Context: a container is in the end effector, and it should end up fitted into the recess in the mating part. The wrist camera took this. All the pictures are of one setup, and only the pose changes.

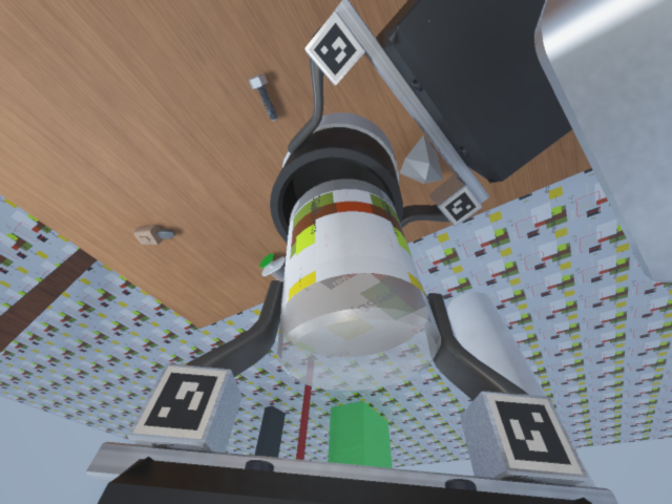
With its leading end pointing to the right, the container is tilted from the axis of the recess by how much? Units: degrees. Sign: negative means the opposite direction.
-7.6
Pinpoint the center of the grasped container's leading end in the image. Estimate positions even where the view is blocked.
(343, 223)
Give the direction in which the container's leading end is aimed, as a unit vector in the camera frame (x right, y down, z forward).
[-0.06, -0.69, 0.72]
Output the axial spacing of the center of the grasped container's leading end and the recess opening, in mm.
3.7 mm

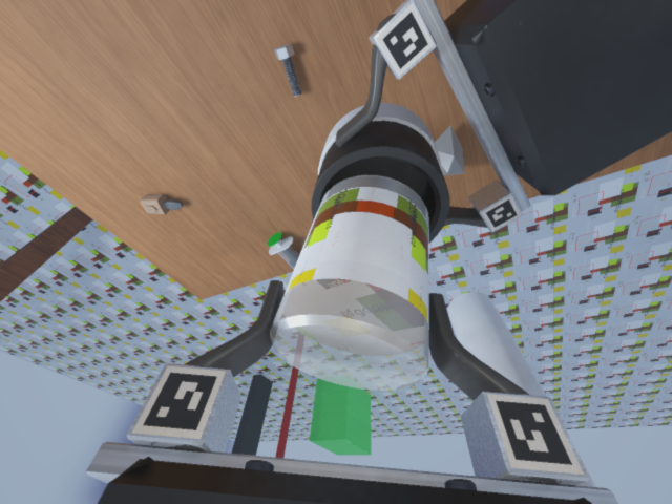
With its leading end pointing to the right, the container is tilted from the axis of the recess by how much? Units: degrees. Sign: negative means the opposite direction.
+7.0
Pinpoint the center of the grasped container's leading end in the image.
(372, 219)
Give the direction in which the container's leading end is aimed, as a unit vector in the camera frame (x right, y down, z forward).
[0.21, -0.73, 0.65]
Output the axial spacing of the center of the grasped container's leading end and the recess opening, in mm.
3.6 mm

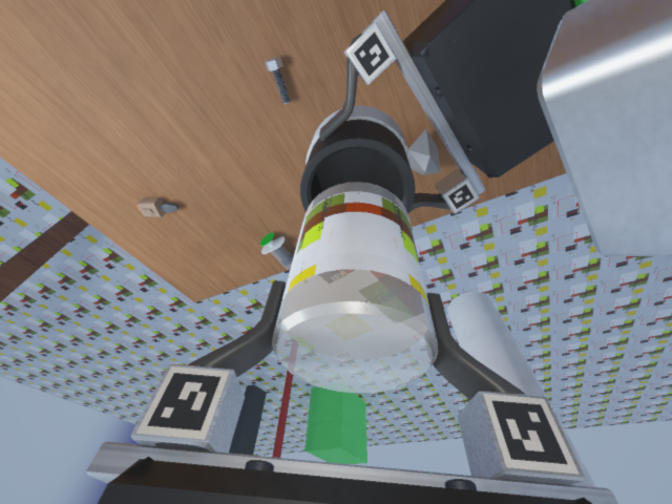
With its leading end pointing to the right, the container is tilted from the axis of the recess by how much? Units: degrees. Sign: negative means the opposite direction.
0.0
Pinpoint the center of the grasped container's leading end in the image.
(355, 227)
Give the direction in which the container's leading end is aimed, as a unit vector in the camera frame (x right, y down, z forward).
[0.07, -0.65, 0.75]
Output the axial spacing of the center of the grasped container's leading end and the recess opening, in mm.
29.6 mm

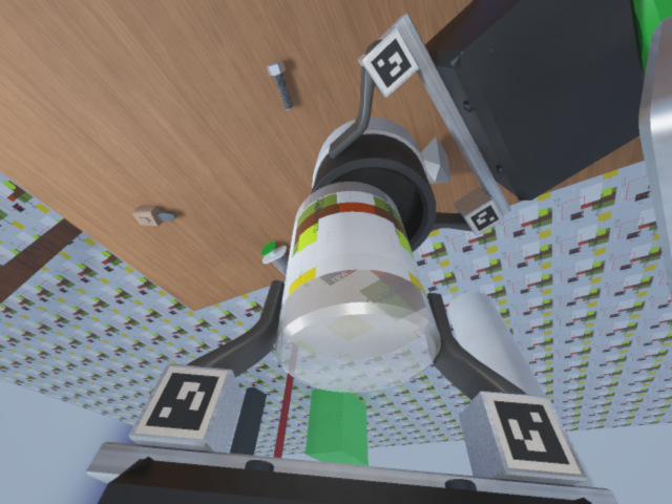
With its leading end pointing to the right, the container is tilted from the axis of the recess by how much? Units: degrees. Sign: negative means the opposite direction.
-4.8
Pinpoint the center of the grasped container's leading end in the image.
(347, 227)
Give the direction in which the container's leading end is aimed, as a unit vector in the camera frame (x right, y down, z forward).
[-0.02, -0.66, 0.75]
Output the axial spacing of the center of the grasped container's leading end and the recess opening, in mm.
8.0 mm

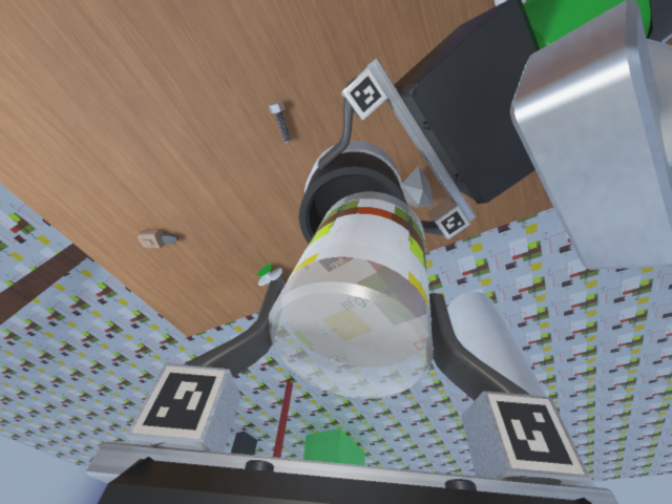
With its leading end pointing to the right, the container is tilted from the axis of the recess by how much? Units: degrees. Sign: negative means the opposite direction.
+9.2
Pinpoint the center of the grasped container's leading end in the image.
(371, 238)
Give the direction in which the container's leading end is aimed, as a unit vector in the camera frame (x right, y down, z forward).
[0.22, -0.54, 0.82]
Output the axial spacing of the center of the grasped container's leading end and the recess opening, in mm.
28.0 mm

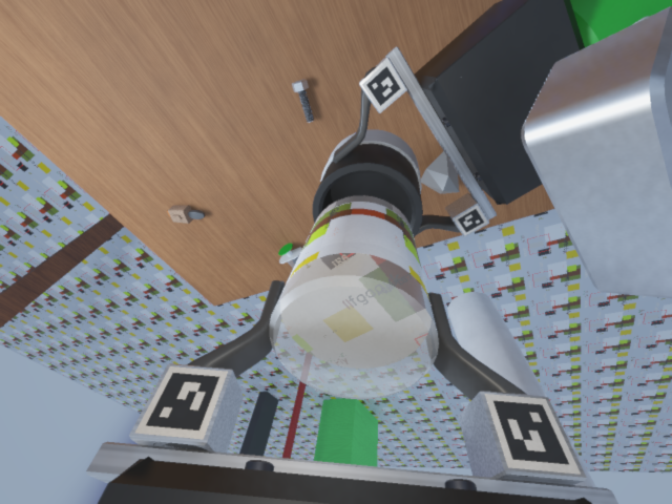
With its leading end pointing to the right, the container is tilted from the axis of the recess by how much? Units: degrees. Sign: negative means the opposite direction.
-1.2
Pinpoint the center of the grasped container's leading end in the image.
(361, 242)
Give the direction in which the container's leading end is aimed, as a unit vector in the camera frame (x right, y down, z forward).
[0.13, -0.49, 0.86]
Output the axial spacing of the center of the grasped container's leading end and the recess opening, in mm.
29.1 mm

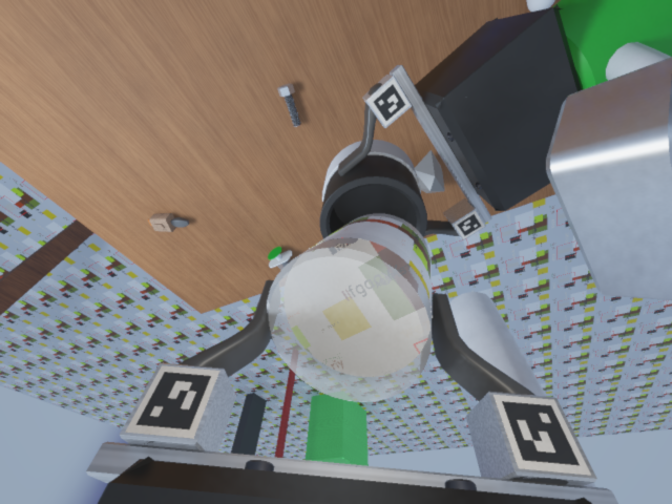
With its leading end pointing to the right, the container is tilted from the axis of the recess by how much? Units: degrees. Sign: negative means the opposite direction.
+11.2
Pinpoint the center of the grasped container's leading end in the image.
(379, 262)
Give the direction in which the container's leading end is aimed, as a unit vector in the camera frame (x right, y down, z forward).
[0.31, -0.27, 0.91]
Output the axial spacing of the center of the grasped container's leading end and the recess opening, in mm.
33.8 mm

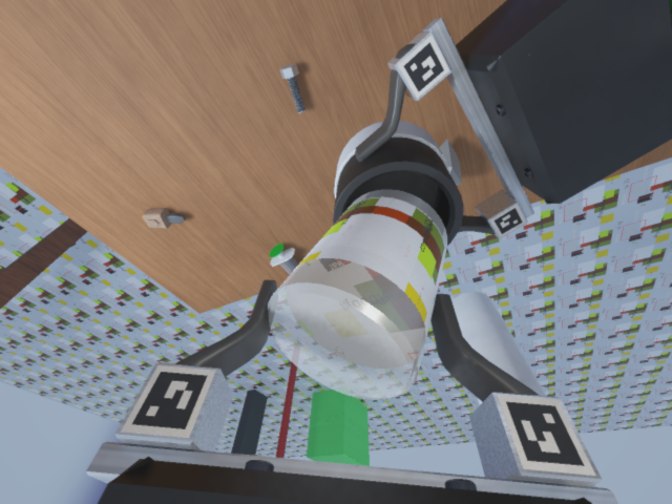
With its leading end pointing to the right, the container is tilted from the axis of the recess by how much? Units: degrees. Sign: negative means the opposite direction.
+19.0
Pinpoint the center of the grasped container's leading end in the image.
(392, 237)
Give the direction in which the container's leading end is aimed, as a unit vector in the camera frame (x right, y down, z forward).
[0.41, -0.55, 0.73]
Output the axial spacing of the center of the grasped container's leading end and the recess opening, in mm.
10.6 mm
